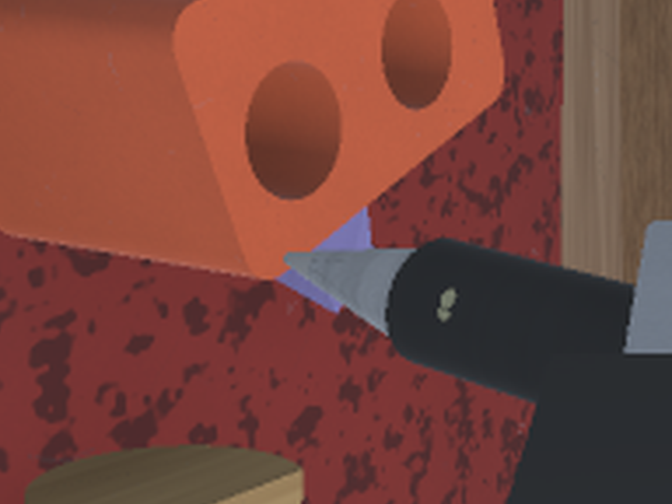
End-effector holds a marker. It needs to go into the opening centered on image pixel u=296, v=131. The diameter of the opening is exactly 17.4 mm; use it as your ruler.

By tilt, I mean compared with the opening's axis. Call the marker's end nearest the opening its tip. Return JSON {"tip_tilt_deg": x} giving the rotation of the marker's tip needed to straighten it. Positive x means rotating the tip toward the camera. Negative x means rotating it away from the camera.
{"tip_tilt_deg": 13}
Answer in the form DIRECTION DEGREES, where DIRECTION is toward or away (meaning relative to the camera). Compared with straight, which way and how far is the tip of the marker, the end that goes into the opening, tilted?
away 13
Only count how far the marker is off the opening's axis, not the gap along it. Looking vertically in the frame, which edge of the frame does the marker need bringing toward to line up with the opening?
The top edge
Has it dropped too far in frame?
Yes
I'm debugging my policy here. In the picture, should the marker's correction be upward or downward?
Upward
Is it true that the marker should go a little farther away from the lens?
No
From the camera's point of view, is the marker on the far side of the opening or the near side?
The far side
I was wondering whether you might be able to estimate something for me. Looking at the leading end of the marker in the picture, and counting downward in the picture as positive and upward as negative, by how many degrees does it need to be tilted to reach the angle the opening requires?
+4°
